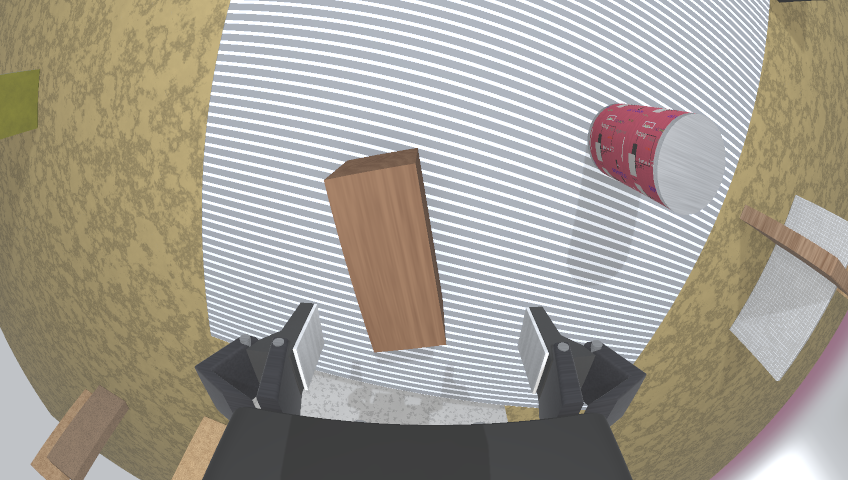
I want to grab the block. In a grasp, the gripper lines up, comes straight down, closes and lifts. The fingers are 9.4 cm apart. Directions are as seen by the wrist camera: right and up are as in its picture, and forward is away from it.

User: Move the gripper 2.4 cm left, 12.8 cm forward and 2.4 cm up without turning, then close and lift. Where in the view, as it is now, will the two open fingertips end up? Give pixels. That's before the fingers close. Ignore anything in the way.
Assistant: [338, 258] and [450, 260]

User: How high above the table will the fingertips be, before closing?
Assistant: 4.7 cm

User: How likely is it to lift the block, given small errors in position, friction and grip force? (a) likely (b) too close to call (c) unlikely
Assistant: a

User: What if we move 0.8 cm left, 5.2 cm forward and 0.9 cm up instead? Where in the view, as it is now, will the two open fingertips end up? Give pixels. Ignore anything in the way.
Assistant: [333, 289] and [486, 292]

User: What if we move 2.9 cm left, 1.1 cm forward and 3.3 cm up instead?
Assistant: [273, 251] and [458, 256]
